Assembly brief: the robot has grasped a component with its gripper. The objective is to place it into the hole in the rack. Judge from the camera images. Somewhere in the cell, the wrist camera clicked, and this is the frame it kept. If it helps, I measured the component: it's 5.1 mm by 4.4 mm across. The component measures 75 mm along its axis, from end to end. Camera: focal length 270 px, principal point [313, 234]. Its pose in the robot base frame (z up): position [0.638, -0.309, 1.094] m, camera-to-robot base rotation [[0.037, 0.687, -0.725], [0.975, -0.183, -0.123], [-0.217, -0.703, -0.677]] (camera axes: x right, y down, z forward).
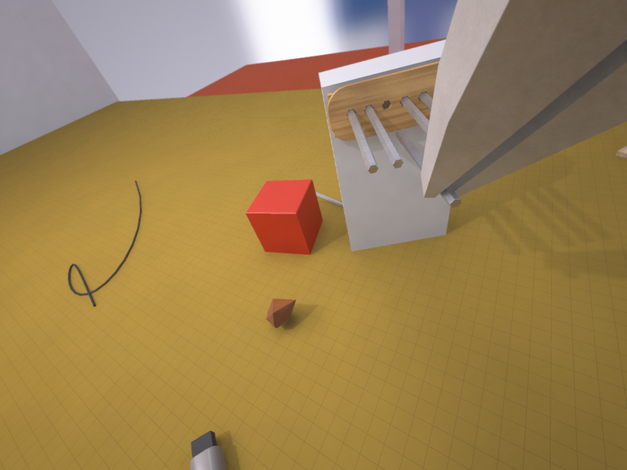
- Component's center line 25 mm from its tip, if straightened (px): [411, 152]
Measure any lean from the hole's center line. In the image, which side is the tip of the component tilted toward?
Left
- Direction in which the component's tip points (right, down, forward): [-0.07, -0.66, 0.75]
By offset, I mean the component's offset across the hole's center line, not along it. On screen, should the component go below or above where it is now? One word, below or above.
above
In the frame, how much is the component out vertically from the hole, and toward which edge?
12 mm, toward the bottom edge
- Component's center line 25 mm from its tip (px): [413, 151]
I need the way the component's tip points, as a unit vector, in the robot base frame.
[-1.00, -0.04, -0.03]
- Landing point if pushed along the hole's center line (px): [392, 123]
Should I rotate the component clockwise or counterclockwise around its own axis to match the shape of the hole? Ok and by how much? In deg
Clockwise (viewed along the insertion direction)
Unclear from this view: somewhere between 1.0° clockwise and 28.0° counterclockwise. I'd look again from closer, or from another side.
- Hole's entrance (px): [386, 105]
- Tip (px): [398, 133]
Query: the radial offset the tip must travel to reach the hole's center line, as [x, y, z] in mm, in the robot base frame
[0.0, -3.3, 12.6]
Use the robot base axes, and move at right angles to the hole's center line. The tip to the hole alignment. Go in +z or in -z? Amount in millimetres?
13 mm +z
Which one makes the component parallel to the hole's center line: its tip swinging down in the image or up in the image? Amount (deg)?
2.0° up
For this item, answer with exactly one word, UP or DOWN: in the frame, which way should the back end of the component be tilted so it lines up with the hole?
DOWN
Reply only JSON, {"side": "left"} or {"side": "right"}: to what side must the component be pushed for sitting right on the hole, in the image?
{"side": "left"}
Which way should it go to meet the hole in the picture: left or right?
Left
